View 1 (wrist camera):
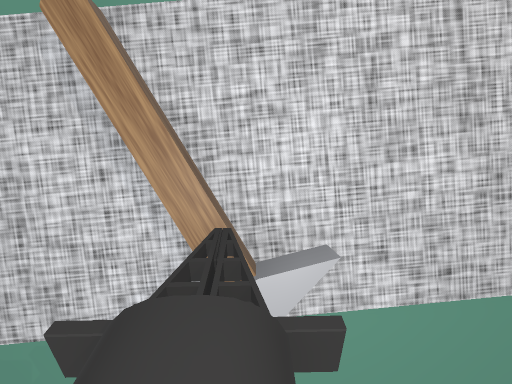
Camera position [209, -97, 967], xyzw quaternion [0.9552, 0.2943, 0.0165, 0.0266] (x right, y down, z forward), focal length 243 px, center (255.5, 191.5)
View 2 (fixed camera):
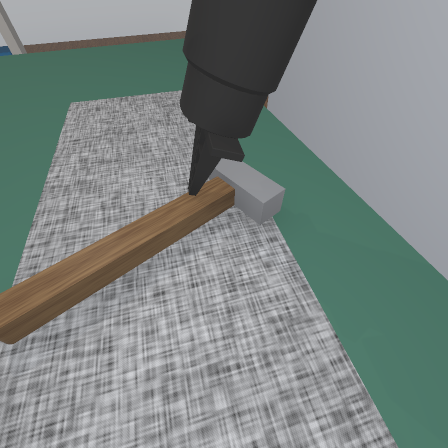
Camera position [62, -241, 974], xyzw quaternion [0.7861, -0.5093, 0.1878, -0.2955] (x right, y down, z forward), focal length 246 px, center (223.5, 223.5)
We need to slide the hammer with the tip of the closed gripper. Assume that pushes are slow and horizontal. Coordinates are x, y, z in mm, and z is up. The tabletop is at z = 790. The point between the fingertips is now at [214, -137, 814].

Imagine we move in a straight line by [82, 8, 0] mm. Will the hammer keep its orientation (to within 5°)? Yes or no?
No

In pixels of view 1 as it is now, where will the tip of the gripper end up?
[334, 292]

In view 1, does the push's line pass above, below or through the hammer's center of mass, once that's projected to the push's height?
Above it
